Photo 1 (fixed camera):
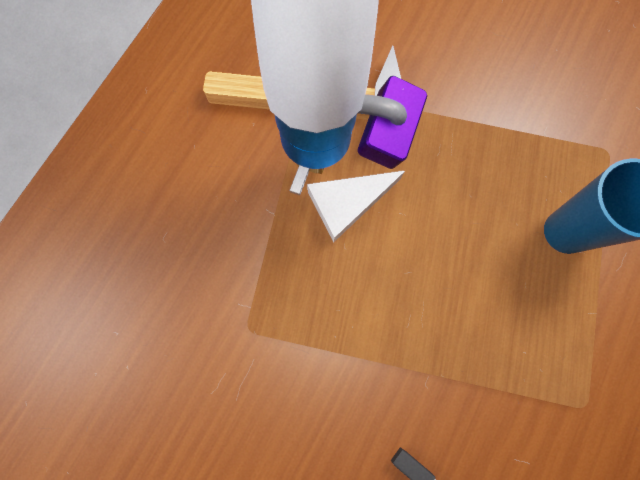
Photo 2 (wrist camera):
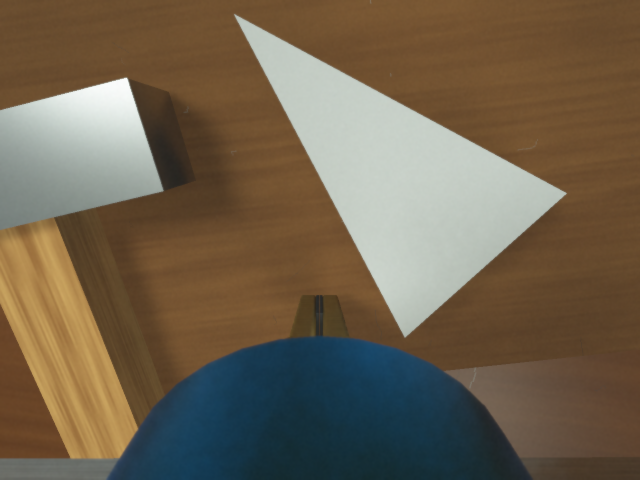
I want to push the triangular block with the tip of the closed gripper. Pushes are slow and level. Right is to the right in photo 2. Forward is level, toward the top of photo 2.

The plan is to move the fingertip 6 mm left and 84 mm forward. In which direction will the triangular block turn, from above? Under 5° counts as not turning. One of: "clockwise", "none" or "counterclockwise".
clockwise
